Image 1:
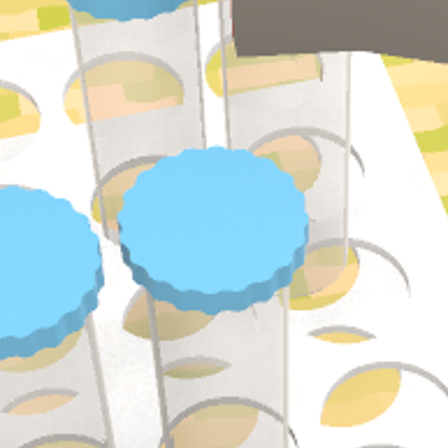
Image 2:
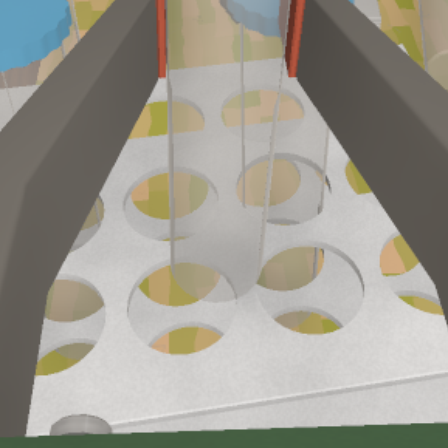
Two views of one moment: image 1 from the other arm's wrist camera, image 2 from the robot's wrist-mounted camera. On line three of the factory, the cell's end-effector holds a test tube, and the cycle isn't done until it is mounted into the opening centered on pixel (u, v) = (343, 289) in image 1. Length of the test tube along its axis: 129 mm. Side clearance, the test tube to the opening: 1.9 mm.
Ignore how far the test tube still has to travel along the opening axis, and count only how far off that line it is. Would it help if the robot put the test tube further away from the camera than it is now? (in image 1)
No
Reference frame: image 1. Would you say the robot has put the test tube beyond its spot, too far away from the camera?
Yes
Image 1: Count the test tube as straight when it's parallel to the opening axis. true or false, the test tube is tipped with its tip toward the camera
true
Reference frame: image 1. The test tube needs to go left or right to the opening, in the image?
Right
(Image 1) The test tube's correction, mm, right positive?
11.3 mm
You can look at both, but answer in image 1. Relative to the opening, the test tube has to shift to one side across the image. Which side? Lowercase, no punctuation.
right
